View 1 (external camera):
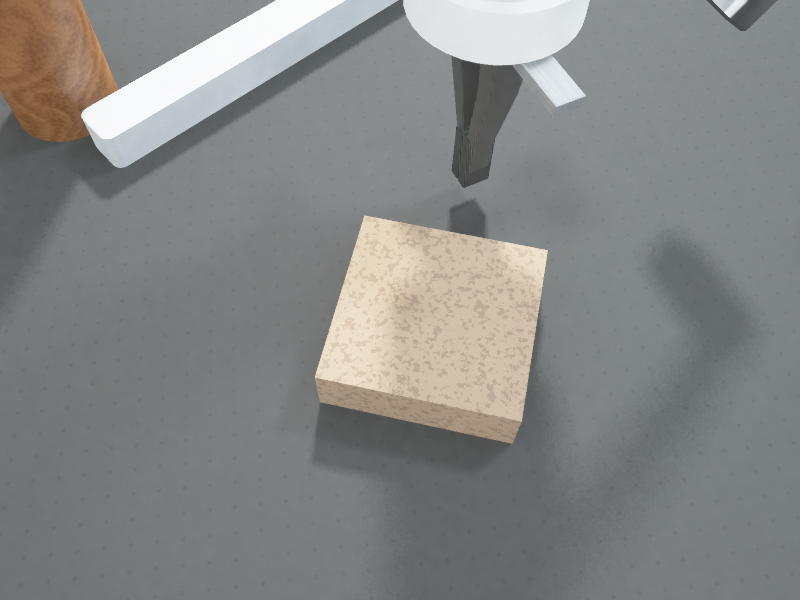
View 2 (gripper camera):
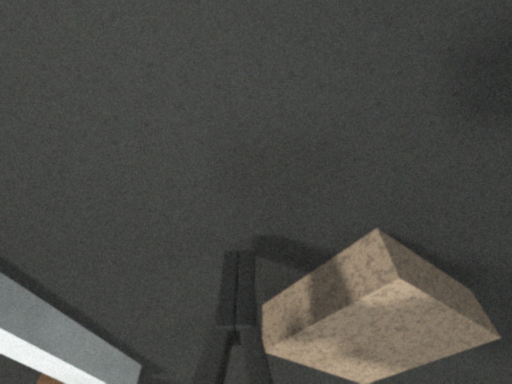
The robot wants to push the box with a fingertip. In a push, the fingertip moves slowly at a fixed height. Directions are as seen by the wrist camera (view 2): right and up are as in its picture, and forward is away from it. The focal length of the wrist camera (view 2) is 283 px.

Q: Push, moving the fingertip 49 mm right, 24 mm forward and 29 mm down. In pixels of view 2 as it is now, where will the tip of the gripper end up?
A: [339, 307]

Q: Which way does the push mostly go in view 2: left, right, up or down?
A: right

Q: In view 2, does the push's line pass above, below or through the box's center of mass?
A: Through it

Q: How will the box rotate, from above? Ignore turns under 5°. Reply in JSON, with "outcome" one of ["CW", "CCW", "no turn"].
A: {"outcome": "no turn"}

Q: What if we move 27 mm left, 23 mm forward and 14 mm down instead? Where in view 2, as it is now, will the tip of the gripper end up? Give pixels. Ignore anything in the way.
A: [190, 276]
